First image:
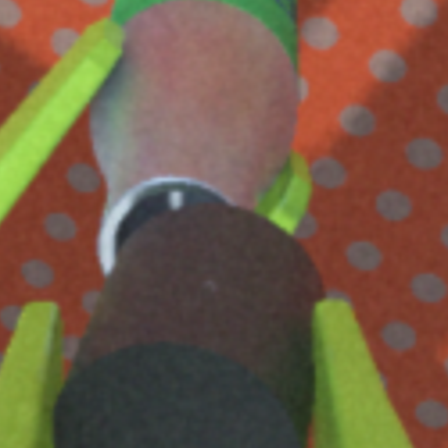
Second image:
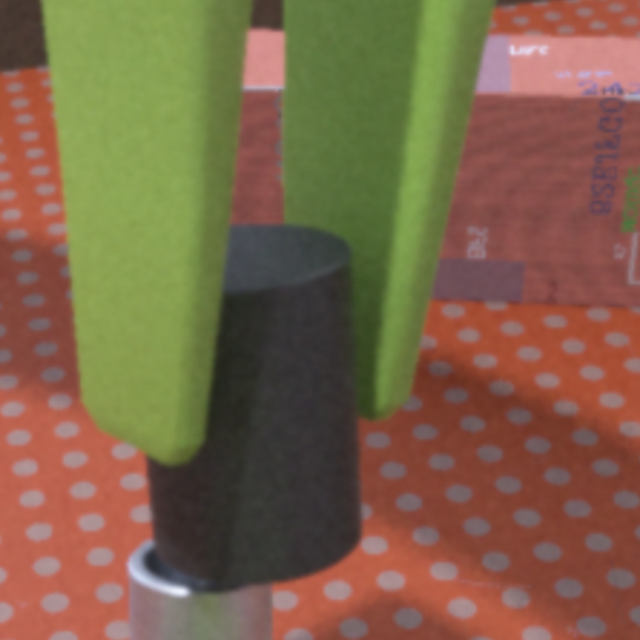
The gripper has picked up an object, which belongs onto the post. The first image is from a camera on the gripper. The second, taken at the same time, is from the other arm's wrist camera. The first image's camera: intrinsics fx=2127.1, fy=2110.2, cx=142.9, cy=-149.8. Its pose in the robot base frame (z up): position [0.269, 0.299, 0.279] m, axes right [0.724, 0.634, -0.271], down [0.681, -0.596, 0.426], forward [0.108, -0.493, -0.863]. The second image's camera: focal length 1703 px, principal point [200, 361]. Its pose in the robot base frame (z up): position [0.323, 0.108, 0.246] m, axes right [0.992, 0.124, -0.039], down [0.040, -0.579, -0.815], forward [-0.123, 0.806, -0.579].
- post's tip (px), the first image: [175, 250]
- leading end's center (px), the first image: [215, 305]
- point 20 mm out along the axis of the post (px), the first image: [158, 377]
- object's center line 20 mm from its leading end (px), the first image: [177, 440]
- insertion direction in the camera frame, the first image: [0.07, -0.23, 0.97]
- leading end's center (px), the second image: [257, 537]
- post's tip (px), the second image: [200, 560]
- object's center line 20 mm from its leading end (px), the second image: [241, 290]
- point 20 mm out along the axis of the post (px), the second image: [200, 313]
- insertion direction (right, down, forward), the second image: [0.00, 0.95, 0.31]
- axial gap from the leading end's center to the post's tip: 2.3 mm
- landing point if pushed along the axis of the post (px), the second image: [257, 564]
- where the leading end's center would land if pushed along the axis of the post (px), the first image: [216, 291]

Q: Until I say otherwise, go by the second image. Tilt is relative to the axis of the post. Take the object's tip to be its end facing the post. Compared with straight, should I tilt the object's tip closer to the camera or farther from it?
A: Closer to the camera.

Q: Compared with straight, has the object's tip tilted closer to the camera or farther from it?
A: Farther from the camera.

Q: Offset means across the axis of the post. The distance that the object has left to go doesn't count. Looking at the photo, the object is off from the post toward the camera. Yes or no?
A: Yes

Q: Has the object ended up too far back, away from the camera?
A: No

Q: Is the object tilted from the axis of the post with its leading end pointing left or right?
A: right

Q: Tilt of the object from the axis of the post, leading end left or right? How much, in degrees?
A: right, 4 deg

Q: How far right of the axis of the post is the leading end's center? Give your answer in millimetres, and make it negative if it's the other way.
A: 4.4
